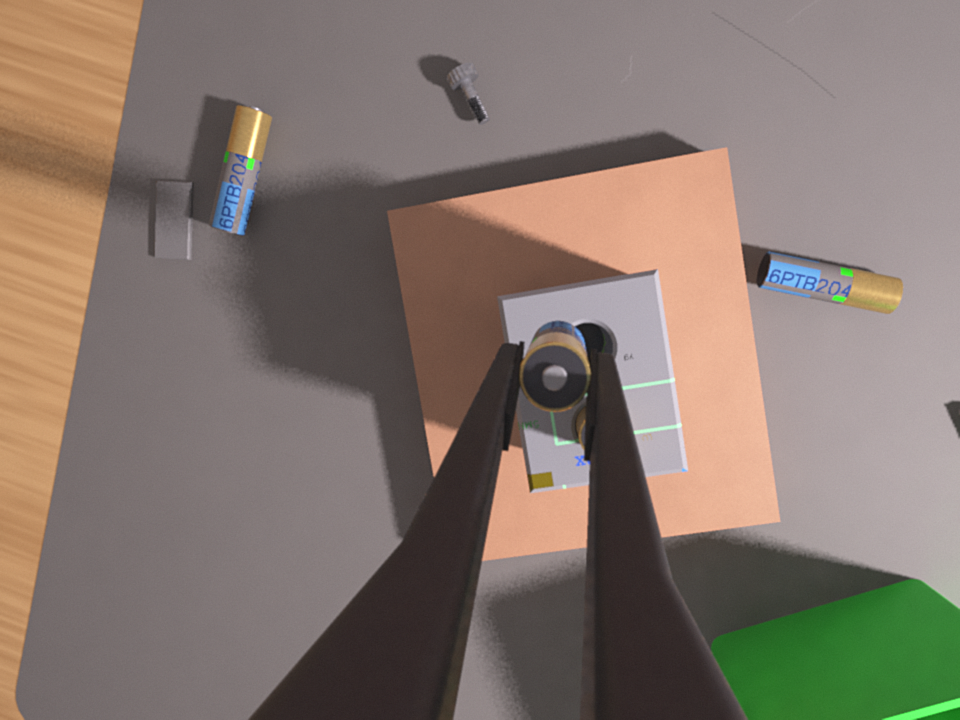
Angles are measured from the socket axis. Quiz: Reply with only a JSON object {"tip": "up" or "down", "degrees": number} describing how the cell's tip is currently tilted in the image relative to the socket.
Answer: {"tip": "up", "degrees": 3}
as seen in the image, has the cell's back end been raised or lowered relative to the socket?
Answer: it's been lowered.
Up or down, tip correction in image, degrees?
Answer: Down 3°
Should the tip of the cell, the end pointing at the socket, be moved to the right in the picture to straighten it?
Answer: No
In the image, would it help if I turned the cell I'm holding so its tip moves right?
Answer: No
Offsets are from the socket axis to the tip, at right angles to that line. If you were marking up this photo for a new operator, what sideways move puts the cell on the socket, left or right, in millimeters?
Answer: Right, 9.3 mm
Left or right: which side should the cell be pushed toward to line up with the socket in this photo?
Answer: right
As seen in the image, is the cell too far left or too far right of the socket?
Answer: Too far left
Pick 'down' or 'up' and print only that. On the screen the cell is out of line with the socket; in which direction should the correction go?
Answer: down
